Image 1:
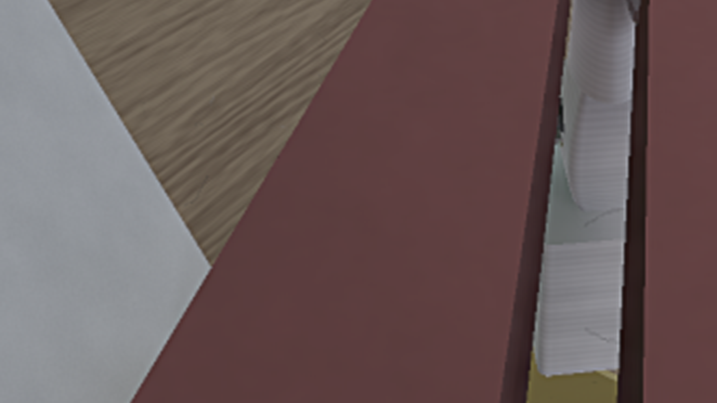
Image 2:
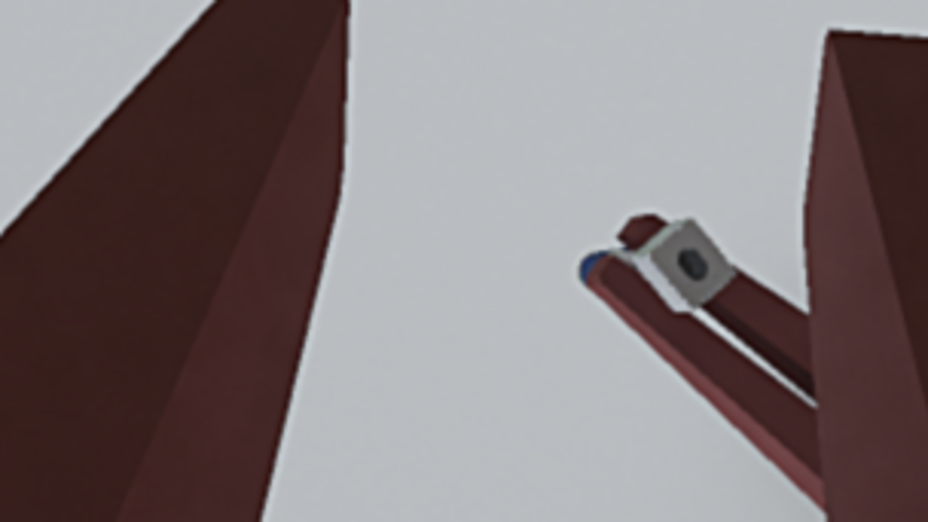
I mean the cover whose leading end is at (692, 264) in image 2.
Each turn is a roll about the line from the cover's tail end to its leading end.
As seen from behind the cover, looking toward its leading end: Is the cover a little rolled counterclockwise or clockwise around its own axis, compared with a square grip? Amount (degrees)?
Counterclockwise, 12°

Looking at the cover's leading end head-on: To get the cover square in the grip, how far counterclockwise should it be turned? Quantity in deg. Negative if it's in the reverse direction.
12
